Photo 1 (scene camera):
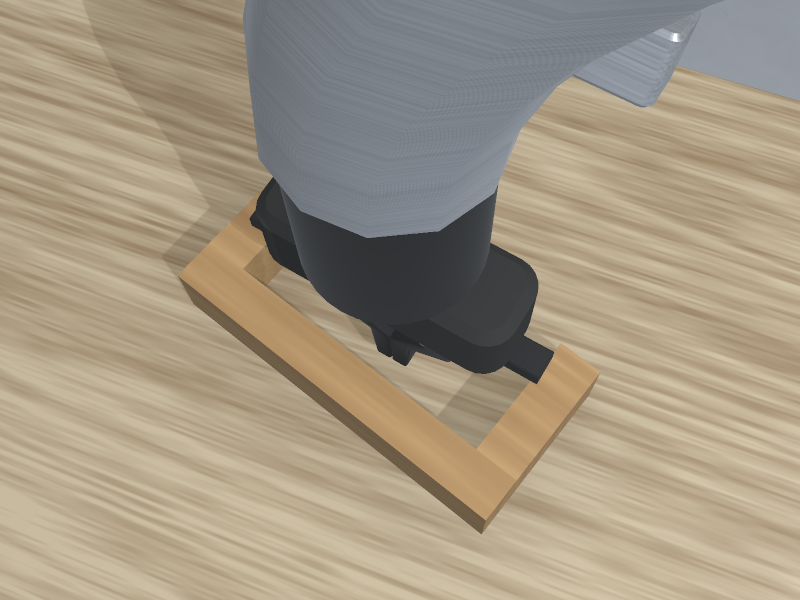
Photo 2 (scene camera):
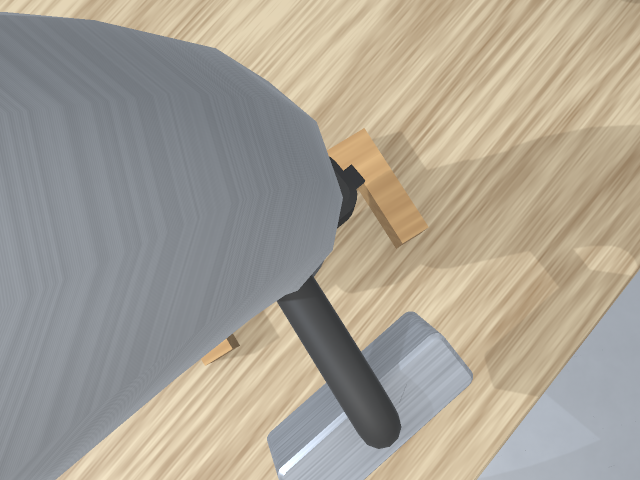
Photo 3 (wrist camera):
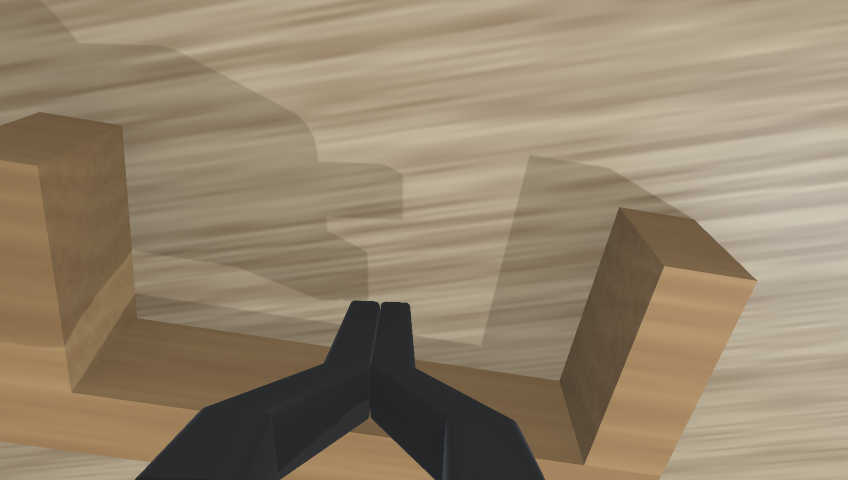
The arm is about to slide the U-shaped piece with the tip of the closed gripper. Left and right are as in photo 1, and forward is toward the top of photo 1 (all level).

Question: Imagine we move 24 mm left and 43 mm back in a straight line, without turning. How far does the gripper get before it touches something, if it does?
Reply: About 10 mm
